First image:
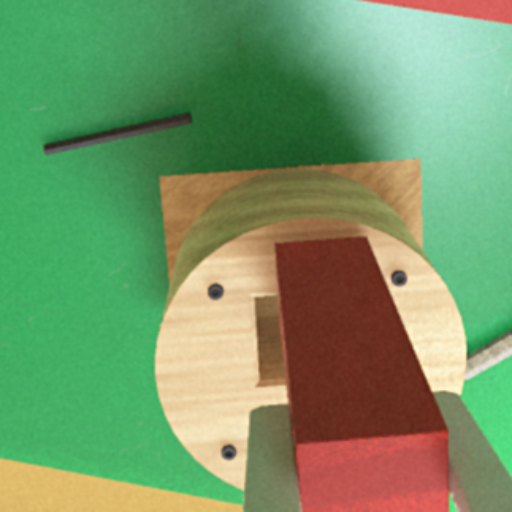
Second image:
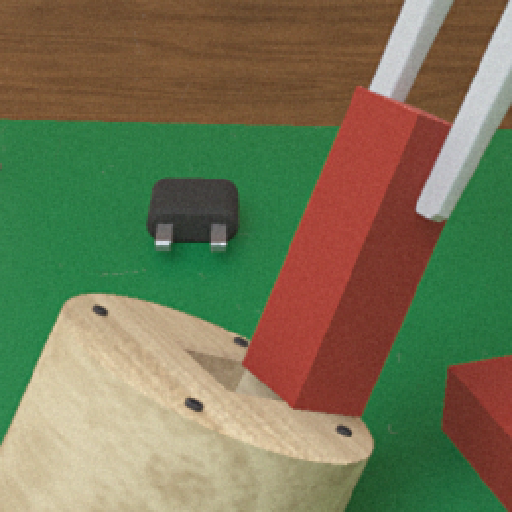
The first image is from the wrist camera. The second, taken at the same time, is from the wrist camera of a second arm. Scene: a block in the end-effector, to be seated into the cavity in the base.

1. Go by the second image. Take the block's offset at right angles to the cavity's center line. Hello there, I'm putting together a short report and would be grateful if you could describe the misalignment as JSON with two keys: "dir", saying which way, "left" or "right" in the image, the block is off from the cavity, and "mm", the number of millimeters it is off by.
{"dir": "right", "mm": 15}
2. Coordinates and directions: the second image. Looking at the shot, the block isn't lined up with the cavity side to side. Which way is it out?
Right
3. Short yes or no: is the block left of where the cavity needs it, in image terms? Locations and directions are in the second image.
No
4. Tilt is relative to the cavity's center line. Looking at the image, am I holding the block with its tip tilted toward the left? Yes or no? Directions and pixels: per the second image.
No
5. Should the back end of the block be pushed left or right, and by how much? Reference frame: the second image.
Right, 2.2°
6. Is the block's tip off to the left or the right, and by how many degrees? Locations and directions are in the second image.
The right, 2.2°
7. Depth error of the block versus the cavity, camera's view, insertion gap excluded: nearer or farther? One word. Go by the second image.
farther
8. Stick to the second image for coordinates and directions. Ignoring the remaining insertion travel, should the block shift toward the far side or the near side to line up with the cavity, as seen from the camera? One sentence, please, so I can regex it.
It should shift toward the near side.
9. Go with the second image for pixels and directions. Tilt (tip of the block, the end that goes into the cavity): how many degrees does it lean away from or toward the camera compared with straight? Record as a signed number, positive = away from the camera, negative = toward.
1.7°
